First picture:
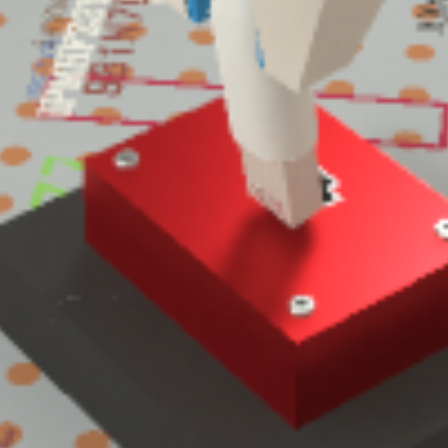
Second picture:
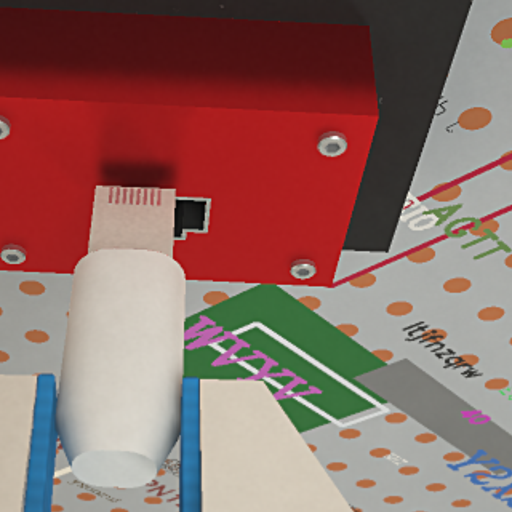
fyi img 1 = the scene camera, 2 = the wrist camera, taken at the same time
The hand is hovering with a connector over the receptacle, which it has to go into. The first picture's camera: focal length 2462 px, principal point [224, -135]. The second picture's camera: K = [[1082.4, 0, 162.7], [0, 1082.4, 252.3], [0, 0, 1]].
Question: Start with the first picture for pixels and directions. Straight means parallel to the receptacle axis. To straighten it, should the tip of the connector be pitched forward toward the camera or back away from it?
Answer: The tip should be pitched forward toward the camera.
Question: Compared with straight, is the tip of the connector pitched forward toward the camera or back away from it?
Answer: The tip is pitched back away from the camera.
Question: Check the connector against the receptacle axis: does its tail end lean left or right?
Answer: left
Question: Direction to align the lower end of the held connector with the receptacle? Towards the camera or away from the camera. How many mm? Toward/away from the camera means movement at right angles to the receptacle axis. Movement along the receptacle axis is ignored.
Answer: away, 6.9 mm
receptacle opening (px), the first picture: [296, 188]
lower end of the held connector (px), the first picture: [286, 201]
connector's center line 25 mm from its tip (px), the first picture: [267, 86]
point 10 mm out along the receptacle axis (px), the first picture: [296, 139]
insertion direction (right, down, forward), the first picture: [0.01, 0.86, 0.51]
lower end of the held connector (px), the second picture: [135, 203]
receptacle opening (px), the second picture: [164, 213]
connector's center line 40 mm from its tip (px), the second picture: [117, 423]
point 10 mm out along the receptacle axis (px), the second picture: [162, 266]
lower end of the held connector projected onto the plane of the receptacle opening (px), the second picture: [136, 188]
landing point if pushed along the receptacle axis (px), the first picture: [286, 214]
